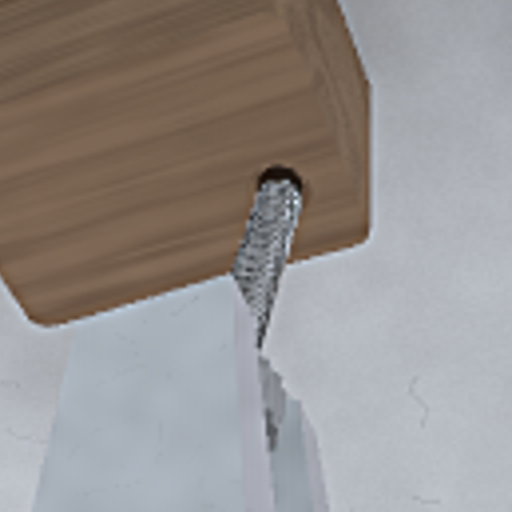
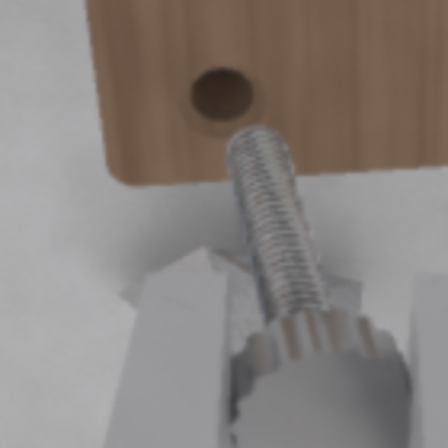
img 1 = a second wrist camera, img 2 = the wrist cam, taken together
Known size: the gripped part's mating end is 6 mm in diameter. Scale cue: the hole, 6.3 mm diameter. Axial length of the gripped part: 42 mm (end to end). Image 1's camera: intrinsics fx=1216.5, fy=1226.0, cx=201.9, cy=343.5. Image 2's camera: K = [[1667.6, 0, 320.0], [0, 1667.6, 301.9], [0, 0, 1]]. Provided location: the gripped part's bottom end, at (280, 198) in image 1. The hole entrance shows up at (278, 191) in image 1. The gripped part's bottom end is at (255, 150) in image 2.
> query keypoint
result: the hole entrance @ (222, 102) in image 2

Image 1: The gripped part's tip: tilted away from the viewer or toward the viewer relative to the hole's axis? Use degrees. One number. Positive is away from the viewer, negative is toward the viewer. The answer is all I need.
2
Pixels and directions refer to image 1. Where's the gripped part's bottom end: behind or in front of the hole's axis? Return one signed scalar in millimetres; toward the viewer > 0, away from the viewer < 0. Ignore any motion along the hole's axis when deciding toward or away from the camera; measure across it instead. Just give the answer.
3.4
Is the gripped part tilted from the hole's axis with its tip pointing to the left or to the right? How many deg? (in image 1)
Right, 7 deg
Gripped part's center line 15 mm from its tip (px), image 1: (258, 268)
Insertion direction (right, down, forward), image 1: [0.11, -0.68, 0.72]
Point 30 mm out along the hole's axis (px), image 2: (233, 301)
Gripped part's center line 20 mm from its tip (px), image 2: (285, 266)
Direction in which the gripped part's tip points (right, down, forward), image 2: [-0.16, -0.57, 0.81]
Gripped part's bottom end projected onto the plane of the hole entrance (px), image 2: (253, 114)
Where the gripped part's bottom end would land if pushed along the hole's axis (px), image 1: (283, 170)
